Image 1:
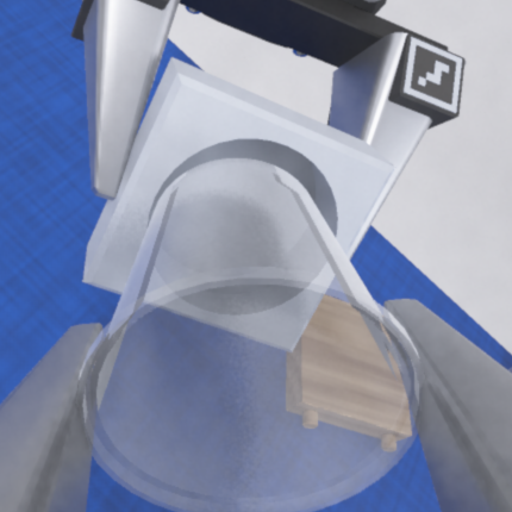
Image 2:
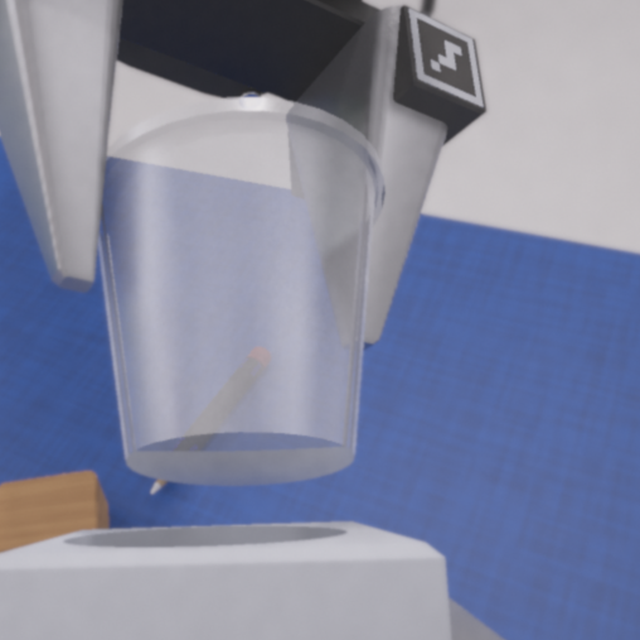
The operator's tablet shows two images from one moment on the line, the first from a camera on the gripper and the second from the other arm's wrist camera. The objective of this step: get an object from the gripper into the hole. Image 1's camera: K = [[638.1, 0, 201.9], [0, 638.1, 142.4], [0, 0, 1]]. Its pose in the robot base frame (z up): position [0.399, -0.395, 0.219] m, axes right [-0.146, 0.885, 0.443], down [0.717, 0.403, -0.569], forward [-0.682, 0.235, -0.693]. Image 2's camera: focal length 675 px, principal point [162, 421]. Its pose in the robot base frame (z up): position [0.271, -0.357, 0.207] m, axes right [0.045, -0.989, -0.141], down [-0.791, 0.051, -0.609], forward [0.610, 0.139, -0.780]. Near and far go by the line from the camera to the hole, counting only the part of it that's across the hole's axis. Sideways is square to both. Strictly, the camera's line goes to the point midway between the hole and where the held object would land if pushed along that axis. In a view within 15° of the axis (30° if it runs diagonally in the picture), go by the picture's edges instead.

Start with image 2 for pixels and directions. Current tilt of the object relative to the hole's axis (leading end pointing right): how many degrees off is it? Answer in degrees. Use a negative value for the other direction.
-2

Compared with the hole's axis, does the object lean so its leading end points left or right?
left

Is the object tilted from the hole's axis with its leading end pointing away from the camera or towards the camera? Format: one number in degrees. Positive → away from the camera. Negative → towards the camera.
-11

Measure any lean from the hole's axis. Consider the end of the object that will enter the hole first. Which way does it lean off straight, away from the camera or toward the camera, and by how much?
Toward the camera, 11°

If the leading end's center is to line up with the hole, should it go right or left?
left

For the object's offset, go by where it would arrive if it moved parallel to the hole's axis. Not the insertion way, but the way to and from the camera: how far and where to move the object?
3.1 mm farther from the camera
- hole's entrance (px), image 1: [243, 230]
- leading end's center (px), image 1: [234, 230]
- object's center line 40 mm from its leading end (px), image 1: [249, 401]
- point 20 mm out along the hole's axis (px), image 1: [263, 278]
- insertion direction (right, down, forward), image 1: [-0.11, -0.30, 0.95]
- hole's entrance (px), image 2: [203, 534]
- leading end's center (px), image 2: [238, 463]
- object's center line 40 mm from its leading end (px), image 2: [231, 218]
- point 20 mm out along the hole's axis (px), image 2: [197, 399]
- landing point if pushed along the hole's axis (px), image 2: [241, 535]
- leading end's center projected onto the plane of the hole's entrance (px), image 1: [226, 209]

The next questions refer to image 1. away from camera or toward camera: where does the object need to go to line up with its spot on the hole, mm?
away from camera, 6.0 mm

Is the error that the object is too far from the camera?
No
